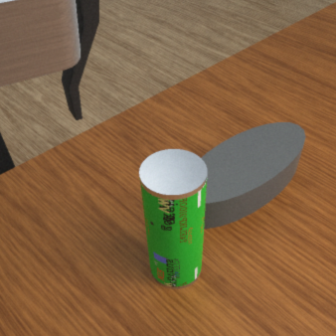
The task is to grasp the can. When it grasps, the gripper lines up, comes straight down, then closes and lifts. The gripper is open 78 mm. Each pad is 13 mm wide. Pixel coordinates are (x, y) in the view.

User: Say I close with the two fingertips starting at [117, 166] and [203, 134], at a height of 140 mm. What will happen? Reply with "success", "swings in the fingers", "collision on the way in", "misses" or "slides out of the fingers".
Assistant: misses
